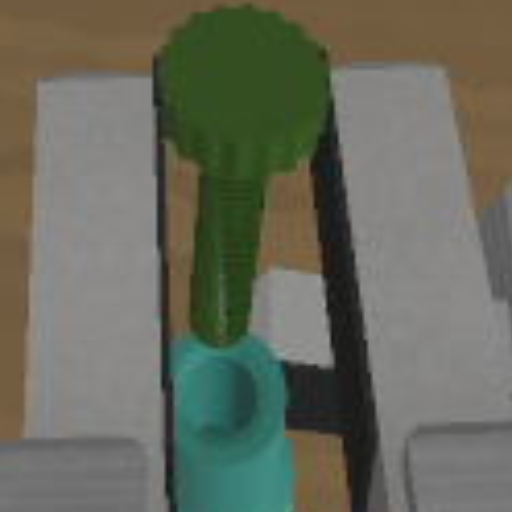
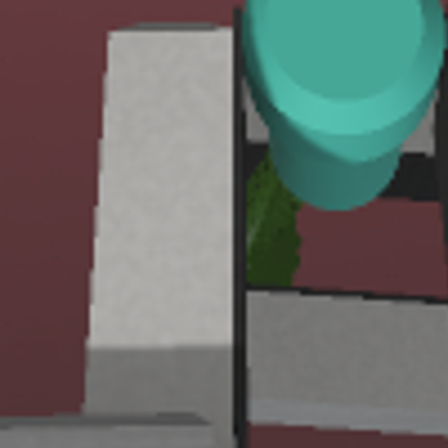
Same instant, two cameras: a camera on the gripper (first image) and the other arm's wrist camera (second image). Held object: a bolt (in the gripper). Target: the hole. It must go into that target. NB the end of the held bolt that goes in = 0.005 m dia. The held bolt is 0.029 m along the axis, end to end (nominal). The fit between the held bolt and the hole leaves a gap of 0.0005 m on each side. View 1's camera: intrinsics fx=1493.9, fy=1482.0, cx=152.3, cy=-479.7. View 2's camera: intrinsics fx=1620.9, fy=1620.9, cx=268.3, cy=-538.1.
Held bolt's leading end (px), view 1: [218, 320]
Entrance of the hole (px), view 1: [221, 392]
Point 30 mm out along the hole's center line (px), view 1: [226, 239]
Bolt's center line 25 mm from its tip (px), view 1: [239, 108]
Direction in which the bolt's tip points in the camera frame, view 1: [-0.04, 0.87, 0.50]
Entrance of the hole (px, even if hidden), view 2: [335, 139]
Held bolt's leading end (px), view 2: [298, 160]
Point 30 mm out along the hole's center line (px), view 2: [328, 226]
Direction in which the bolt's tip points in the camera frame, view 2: [0.20, -0.63, -0.75]
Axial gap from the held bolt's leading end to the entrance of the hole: 7.3 mm
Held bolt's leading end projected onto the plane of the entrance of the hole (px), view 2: [298, 136]
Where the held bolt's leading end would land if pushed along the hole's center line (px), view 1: [217, 353]
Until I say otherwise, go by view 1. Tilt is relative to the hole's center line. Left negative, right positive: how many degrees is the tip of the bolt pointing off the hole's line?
-2°
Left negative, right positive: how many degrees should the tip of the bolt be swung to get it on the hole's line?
2°
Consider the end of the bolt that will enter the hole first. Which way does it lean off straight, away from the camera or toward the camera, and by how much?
Toward the camera, 13°
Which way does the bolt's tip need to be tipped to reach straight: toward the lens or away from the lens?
Away from the lens, by 13°.
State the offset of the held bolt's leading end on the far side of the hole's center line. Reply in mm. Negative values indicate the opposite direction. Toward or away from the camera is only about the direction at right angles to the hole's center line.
2.9
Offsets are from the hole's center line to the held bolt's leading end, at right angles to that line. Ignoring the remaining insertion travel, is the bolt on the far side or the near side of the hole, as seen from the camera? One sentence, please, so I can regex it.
It is on the far side.
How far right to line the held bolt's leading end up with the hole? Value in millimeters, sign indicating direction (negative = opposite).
0.4
